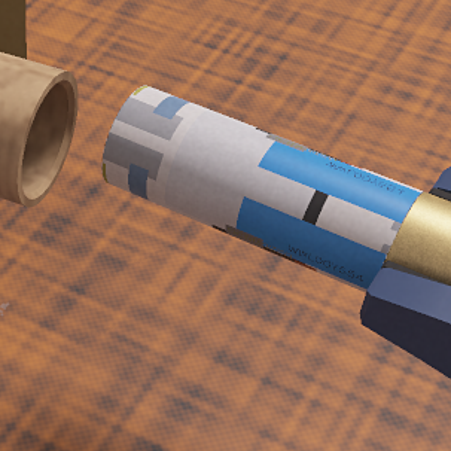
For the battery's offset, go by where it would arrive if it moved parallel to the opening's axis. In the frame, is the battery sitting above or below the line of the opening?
Above
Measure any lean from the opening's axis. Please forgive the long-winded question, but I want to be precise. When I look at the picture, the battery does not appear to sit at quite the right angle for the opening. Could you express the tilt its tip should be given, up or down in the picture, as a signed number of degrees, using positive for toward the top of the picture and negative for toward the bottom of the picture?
-5°
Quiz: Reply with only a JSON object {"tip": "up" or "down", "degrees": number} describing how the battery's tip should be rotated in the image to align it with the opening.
{"tip": "down", "degrees": 5}
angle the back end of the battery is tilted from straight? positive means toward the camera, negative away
+4°
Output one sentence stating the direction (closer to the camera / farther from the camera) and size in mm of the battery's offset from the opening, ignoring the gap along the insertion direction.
The battery is 8.6 mm farther from the camera.
